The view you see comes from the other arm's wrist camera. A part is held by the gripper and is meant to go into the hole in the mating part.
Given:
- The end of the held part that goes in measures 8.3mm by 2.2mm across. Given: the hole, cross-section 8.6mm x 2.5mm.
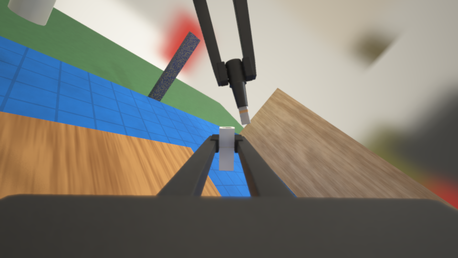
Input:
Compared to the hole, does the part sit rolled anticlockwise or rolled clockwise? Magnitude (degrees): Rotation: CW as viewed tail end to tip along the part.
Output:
Can't tell exactly from this view: somewhere between 21.0° clockwise and 29.0° anticlockwise. A closer look or another angle would help.

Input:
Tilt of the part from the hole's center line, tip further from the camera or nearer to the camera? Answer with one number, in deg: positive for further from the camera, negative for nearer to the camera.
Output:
-20.6

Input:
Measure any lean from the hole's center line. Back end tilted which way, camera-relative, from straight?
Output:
Away from the camera.

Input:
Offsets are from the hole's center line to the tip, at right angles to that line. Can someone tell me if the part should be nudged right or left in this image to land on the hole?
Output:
It should be nudged left.

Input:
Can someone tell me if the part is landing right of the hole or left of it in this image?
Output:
It's landing right of it.

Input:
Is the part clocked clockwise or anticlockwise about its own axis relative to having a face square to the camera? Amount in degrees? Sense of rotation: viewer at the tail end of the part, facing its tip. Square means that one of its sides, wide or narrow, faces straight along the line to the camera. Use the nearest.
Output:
Can't tell exactly from this view: somewhere between 34.0° clockwise and 16.0° anticlockwise. A closer look or another angle would help.

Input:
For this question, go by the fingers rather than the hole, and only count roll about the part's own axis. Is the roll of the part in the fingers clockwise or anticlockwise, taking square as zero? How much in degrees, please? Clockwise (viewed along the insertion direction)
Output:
Can't tell exactly from this view: somewhere between 46.0° clockwise and 4.0° anticlockwise. A closer look or another angle would help.

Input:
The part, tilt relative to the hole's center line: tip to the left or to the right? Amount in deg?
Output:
Right, 13.0°

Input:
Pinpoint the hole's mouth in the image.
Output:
(227, 127)

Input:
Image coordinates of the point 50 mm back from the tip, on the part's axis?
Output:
(235, 72)

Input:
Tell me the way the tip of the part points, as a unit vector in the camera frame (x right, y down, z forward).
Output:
[0.19, 0.97, -0.16]

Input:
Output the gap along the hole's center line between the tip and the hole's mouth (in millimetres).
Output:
3.7 mm

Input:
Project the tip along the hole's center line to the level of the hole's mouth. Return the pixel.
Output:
(246, 128)
